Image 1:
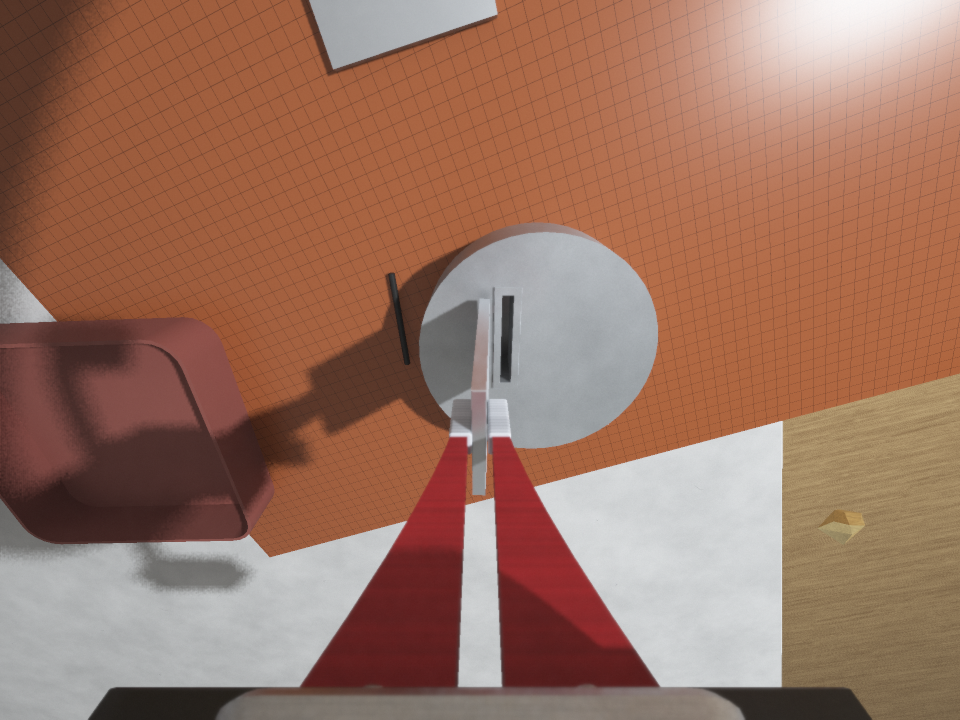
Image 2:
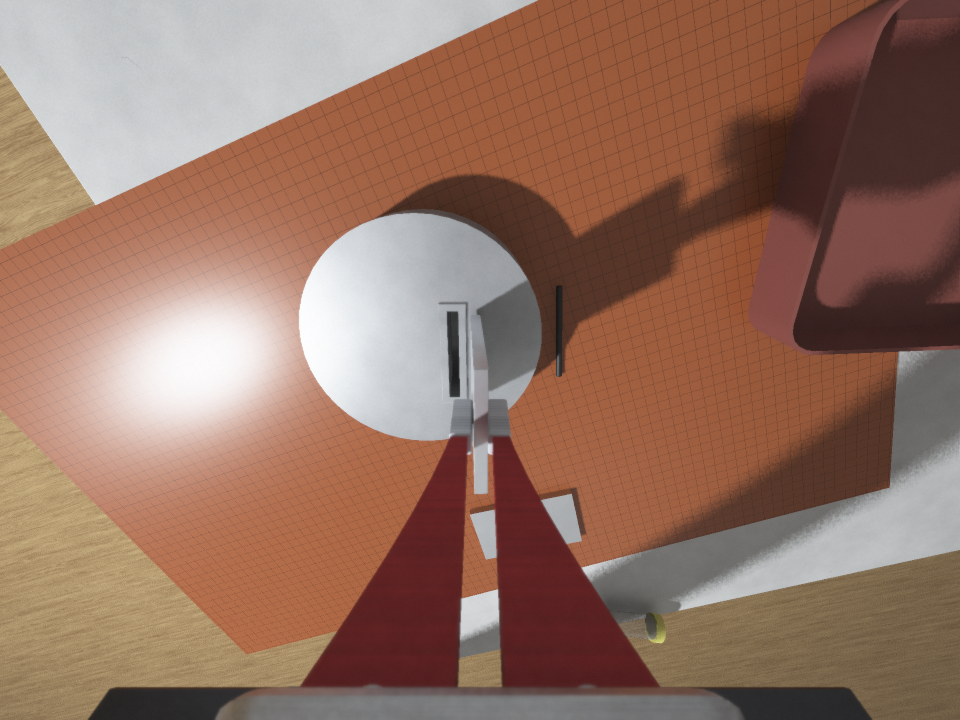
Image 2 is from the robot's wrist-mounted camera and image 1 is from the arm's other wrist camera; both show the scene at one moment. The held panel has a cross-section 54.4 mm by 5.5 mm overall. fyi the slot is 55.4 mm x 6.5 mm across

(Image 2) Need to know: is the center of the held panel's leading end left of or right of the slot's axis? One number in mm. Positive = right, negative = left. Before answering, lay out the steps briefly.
Tip at (475, 360), slot at (453, 356)
Gap along the axis ≈ 4.1 mm
Pushed straight in, it lands at (475, 357)
Its miss has a component of 21.8 px right
Scale that way ≈ 1.68 px/mm
Offset = 21.8 / 1.68 = 13.0 mm
Final answer: +13.0
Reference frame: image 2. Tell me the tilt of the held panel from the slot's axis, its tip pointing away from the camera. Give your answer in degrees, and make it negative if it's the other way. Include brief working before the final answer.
If it were straight, the held panel would be seen about 24° from end-on
It's seen about 20° from end-on
Its back end leans 24 - 20 = 4° toward the camera, so its tip points away from the camera
Final answer: +4
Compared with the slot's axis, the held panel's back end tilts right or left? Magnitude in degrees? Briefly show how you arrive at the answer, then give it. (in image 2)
Tip at (475, 360)
50 mm back along its center line: (478, 396)
If it were straight, that would be at (475, 403)
The difference has a component of 2.3 px right
At about 2.13 px/mm, that's 2.3 / 2.13 = 1.1 mm
Its back end leans asin(1.1 / 50) = 1° that way, so its tip points left
Final answer: 1 degree right
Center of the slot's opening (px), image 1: (506, 341)
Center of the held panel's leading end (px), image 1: (484, 342)
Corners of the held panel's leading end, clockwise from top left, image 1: (479, 298), (489, 298), (488, 382), (479, 382)
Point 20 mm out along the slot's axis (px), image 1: (508, 356)
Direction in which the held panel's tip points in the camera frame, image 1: [0.04, -0.51, 0.86]
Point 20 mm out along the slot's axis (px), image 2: (451, 370)
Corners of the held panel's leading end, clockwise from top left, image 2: (470, 314), (480, 314), (480, 402), (471, 402)
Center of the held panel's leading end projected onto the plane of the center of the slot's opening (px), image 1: (484, 340)
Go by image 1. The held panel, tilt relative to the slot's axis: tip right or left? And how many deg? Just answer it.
2 degrees right
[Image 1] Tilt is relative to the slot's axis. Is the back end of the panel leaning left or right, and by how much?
Left, 2°
